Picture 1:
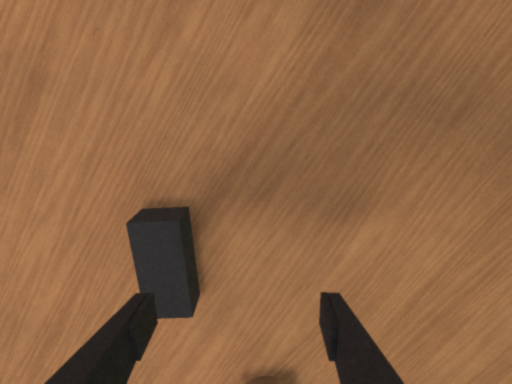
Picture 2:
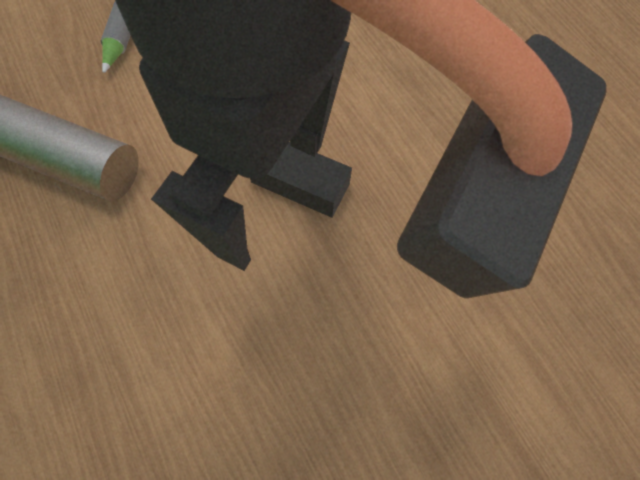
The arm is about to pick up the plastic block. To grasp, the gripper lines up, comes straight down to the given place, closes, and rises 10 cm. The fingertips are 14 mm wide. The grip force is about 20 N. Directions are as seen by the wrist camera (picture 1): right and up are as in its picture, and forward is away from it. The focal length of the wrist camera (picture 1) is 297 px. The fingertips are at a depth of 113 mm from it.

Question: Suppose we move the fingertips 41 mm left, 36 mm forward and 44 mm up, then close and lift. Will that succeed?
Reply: No.

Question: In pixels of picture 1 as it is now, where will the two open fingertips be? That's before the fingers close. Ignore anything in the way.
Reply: [98, 192] and [221, 190]

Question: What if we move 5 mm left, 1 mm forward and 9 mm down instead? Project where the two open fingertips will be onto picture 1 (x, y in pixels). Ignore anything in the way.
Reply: [145, 329] and [306, 329]

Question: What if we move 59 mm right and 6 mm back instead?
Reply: [313, 312] and [487, 312]
